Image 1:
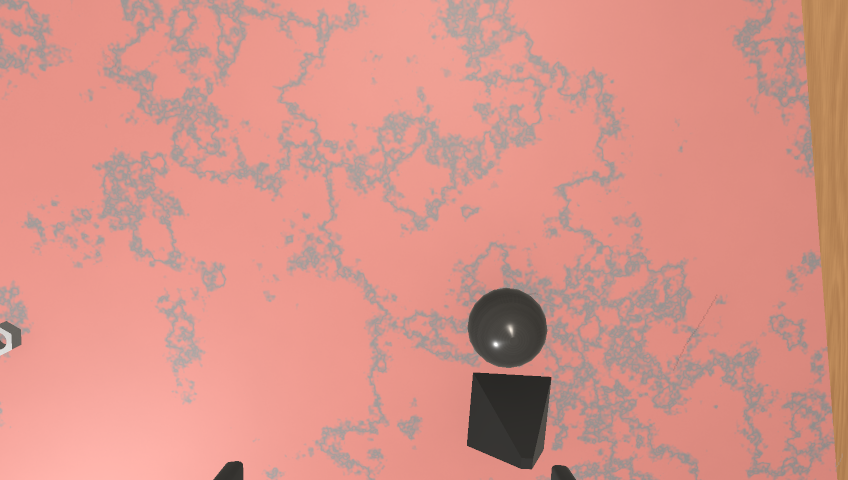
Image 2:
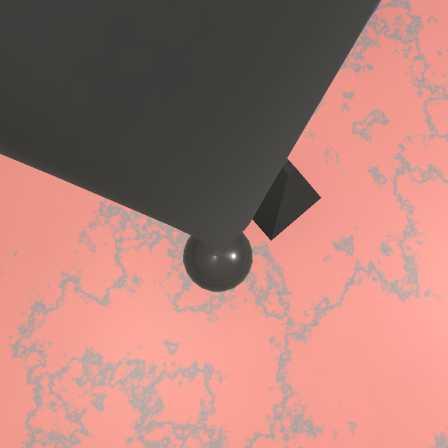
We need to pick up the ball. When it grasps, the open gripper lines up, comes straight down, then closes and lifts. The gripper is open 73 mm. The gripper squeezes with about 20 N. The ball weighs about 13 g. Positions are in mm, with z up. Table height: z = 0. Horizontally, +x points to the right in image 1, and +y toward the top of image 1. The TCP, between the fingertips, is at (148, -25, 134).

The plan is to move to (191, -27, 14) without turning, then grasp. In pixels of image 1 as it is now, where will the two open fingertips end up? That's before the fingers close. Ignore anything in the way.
(418, 322) and (582, 325)

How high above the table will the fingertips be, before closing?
14 mm

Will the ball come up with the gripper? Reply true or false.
true
